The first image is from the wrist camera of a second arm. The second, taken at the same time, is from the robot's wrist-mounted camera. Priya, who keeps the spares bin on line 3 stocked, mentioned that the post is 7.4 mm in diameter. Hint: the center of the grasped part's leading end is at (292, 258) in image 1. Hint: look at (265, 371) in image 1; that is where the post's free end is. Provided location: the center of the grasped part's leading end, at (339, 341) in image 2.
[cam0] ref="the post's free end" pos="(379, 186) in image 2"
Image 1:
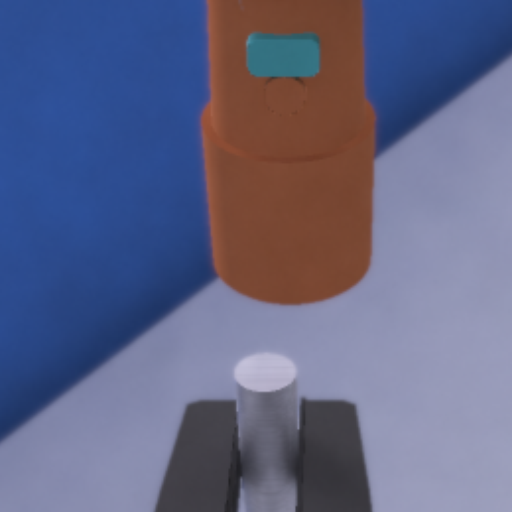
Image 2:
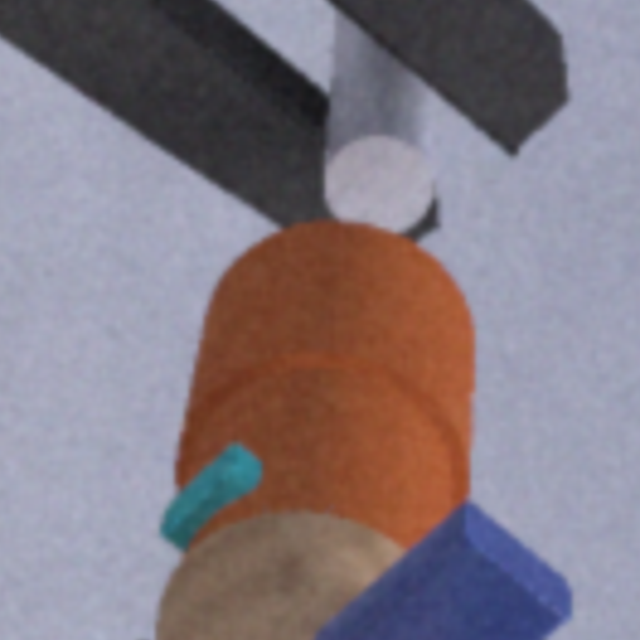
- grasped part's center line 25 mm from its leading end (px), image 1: (286, 37)
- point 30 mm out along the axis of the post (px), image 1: (253, 137)
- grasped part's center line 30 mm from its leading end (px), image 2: (306, 608)
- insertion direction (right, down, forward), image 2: [0.01, -0.60, 0.80]
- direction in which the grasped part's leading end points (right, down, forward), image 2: [0.04, -0.58, 0.81]
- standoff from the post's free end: 15.6 mm
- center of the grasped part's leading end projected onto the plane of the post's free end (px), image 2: (345, 223)
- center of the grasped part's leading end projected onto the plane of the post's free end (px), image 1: (295, 370)

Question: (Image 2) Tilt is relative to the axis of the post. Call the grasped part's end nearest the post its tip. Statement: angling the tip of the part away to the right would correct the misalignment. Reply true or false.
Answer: false

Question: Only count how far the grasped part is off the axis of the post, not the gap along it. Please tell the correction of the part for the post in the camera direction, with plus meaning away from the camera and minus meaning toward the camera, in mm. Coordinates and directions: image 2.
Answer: -2.9 mm

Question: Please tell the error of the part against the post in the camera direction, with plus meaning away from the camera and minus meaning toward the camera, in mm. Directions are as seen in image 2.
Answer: +2.9 mm

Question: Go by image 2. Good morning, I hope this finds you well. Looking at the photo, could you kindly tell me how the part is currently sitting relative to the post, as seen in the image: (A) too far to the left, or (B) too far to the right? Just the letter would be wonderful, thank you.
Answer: A

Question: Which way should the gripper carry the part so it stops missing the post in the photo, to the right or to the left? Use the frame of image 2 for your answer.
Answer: It should carry it to the right.

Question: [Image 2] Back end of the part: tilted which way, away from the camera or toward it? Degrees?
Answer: Toward the camera, 2°

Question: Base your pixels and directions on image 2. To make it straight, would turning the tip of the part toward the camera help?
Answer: Yes

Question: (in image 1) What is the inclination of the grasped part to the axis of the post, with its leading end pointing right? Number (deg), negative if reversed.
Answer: 0
